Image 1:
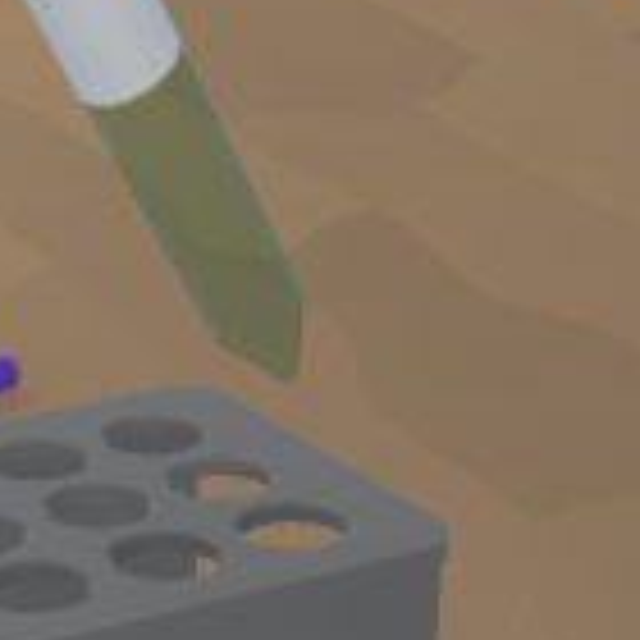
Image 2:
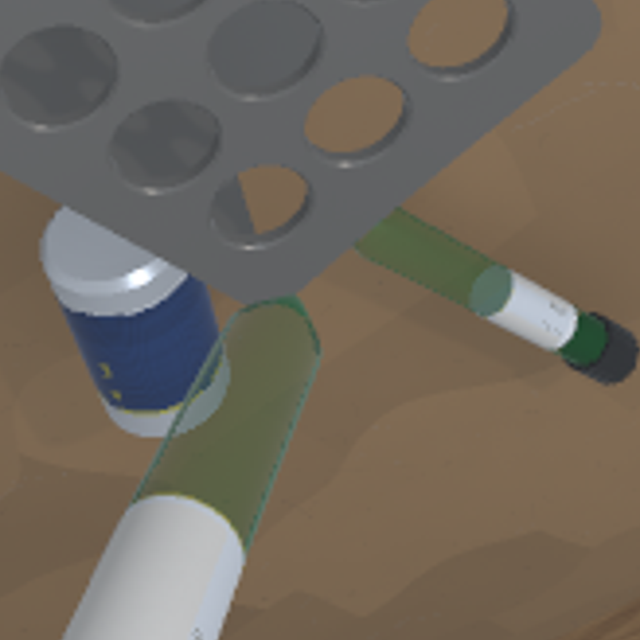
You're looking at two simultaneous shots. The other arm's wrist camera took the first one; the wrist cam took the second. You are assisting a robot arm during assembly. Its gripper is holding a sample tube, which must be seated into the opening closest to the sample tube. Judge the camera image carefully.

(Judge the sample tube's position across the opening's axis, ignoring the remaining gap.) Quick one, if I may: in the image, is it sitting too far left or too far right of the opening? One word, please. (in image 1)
left

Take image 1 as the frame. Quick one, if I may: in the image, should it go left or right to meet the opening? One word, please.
right

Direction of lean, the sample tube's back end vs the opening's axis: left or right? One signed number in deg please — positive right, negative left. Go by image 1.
-22

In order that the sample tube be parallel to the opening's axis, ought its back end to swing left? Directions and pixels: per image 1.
No

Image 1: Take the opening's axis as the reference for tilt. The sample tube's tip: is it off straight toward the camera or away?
Away, by 24°.

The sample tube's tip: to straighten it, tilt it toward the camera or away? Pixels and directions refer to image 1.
Toward, by 24°.

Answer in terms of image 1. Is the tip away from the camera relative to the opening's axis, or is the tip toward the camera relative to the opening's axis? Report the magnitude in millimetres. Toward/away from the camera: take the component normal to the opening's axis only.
Toward, 0.2 mm

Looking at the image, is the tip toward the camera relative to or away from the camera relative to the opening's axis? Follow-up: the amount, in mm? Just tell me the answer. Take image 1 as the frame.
Toward, 0.2 mm
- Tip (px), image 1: (288, 372)
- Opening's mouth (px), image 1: (293, 524)
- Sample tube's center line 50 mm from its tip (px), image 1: (148, 105)
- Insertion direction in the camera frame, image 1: [0.05, 0.88, 0.48]
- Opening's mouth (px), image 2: (261, 208)
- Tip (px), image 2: (291, 305)
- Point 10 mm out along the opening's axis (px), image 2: (274, 249)
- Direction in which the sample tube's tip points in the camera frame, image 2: [0.02, -0.59, 0.81]
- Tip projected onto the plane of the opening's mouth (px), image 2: (258, 203)
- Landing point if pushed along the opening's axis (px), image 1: (284, 524)
